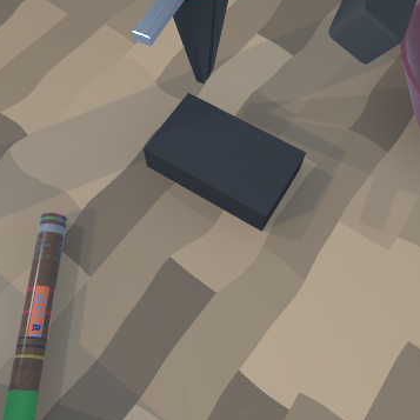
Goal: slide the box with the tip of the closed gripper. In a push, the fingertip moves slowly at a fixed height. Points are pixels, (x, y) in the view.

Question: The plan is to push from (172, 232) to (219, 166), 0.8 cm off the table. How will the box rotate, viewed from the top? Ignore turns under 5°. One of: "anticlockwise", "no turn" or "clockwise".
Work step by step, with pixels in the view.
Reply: In the view, it goes mostly up.
The center of mass is at (223, 159).
The push's line passes through the center of mass.
Pushing up, through the center of mass, slides it with almost no turn.
Answer: no turn
